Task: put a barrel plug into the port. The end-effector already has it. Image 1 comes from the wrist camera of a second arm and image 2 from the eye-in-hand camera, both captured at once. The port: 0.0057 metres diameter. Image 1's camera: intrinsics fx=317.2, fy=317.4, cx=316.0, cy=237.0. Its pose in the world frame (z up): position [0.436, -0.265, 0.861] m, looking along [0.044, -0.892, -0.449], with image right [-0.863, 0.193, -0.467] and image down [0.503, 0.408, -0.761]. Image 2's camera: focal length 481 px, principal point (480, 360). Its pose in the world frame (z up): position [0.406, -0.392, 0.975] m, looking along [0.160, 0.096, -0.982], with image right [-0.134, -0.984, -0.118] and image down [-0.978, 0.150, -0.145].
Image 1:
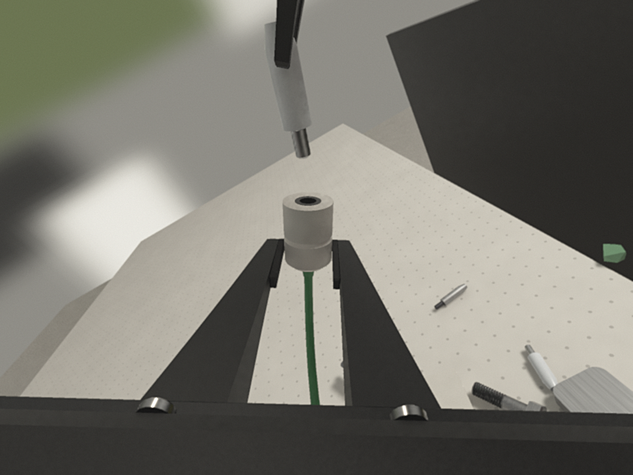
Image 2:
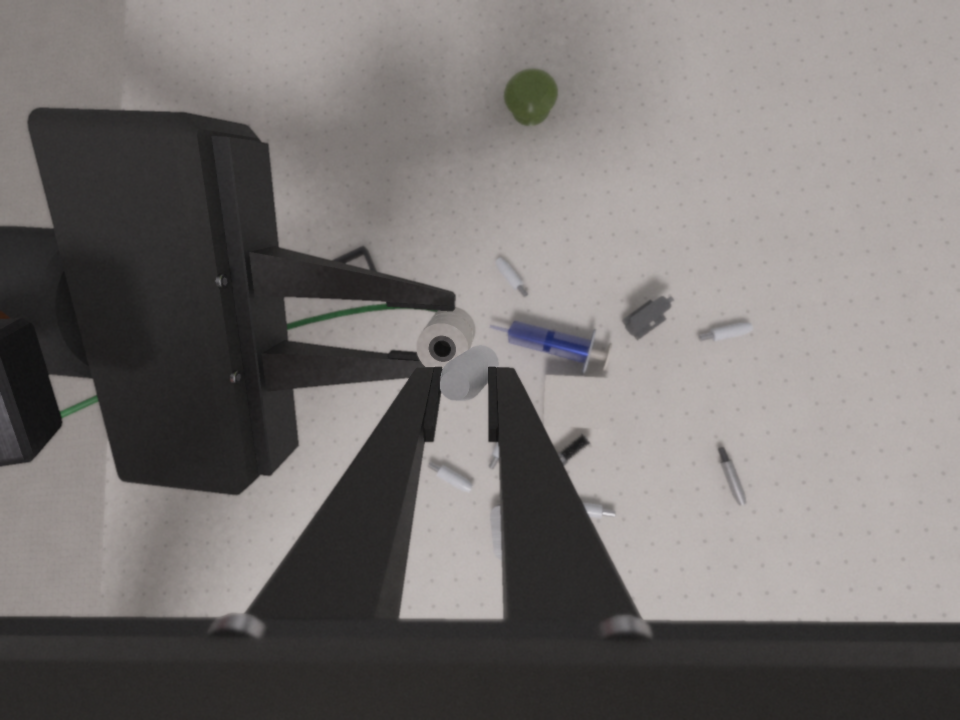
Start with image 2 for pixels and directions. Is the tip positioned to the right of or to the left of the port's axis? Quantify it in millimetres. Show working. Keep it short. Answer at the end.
Tip at (487, 357), port at (442, 348)
Gap along the axis ≈ 10.9 mm
Pushed straight in, it lands at (490, 345)
Its miss has a component of 43.9 px to the right
Scale that way ≈ 3.11 px/mm
Offset = 43.9 / 3.11 = 14.1 mm
Answer: Right, 14.1 mm
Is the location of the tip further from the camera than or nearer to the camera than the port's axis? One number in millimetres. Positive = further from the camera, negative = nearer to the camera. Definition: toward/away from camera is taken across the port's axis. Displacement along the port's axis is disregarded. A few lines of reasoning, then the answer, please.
Image 2: tip at (487, 357), port at (442, 348)
Image 1: tip at (303, 157), port at (308, 200)
Let g be the gap along the axis, d the offset away from image 2's camera, and s the offset to the right in image 2
s ≈ 14.1 mm
In image 2 it looks -3.9 mm out along the axis: 0.36 g + 0.93 d - 0.12 s = -3.9
In image 1 it looks 15.8 mm out along the axis: 0.93 g - 0.12 d + 0.34 s = 15.8
Solving: g = 11.0 mm, d = -6.6 mm
Answer: -6.6
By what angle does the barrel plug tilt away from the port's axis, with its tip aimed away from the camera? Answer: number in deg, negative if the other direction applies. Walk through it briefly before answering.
Tip at (487, 357)
30 mm back along its center line: (465, 376)
If it were straight, that would be at (478, 399)
The difference has a component of 16.7 px nearer to the camera
At about 3.83 px/mm, that's 16.7 / 3.83 = 4.4 mm
Its rear end leans asin(4.4 / 30) = 8° that way, so its tip points further from the camera
Answer: 8
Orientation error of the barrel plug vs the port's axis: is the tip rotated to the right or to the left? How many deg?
Right, 9 degrees
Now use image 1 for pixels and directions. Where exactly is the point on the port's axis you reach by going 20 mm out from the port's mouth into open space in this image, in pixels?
(307, 139)
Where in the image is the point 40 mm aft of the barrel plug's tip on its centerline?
(276, 27)
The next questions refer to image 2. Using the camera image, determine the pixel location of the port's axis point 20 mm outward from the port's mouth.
(430, 371)
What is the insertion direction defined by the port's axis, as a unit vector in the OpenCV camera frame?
[0.09, -0.34, 0.93]
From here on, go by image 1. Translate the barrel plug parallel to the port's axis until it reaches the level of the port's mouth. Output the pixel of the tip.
(304, 186)
